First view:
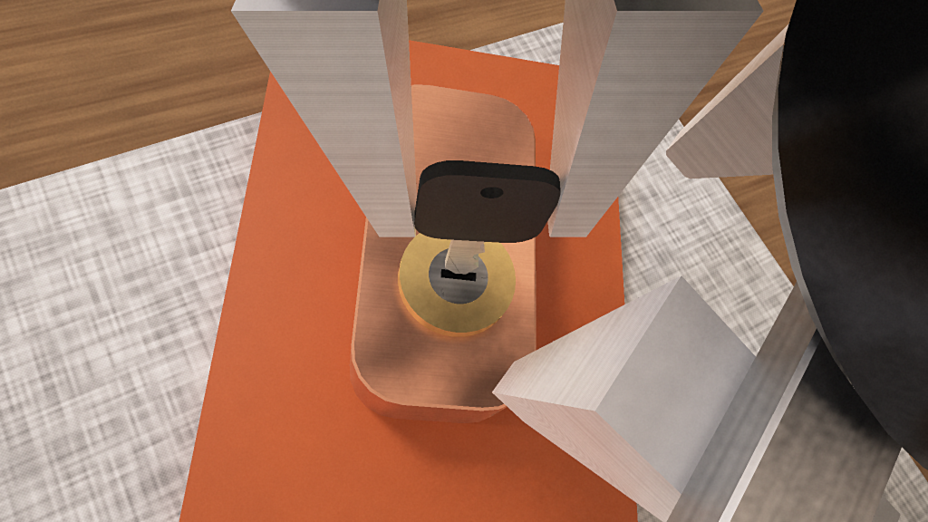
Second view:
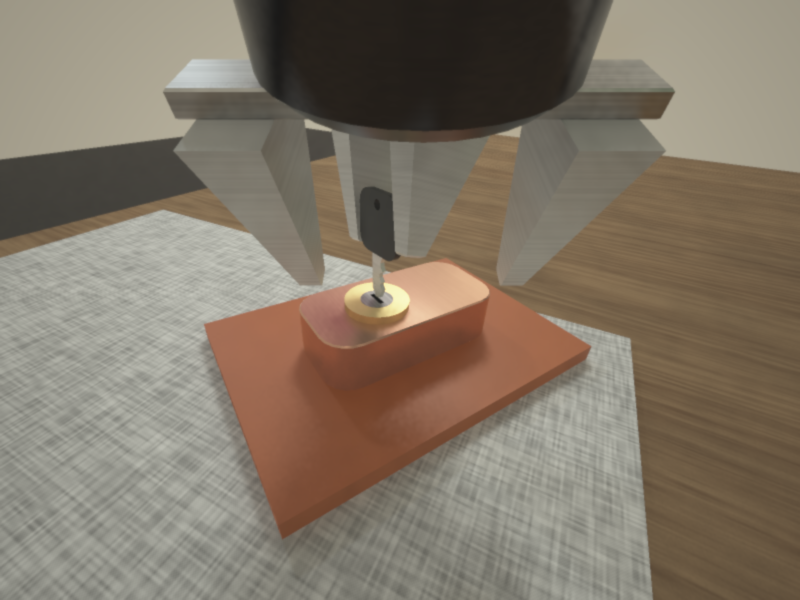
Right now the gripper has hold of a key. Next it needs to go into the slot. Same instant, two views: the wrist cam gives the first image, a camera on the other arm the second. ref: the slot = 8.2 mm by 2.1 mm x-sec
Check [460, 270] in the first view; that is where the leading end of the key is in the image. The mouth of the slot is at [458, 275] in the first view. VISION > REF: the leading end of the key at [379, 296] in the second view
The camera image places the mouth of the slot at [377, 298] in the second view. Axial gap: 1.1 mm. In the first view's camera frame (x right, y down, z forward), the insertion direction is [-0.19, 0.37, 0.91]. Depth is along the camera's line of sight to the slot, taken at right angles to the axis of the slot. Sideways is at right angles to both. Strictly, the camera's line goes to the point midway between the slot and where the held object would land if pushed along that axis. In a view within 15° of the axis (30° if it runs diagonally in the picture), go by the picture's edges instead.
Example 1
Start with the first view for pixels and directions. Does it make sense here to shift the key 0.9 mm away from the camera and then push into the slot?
Not yet. That move goes the wrong way. Tilt the key's top 3° right, pivoting on its tip. Turn it 2° clockwise, as seen from its top. Move the key 0.9 mm toward the camera. Then slide it straight in.
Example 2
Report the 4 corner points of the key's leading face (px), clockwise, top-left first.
[455, 266], [465, 266], [465, 274], [455, 273]
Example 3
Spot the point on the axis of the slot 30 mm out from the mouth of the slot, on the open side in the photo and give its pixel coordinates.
[487, 219]
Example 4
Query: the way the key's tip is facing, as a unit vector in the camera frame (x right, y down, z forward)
[-0.14, 0.39, 0.91]
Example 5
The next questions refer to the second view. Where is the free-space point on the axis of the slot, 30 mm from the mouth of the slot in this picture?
[378, 231]
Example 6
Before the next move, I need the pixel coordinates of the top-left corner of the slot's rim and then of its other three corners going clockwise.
[369, 294], [374, 293], [384, 302], [379, 303]
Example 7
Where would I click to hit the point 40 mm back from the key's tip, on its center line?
[380, 200]
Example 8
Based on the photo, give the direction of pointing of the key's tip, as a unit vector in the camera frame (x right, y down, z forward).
[-0.04, 0.87, 0.50]
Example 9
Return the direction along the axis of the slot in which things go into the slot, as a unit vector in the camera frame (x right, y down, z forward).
[-0.05, 0.84, 0.54]
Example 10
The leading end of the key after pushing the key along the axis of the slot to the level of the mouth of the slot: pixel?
[379, 298]
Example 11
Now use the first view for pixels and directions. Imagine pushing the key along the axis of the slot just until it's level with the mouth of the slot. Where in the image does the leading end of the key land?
[459, 271]
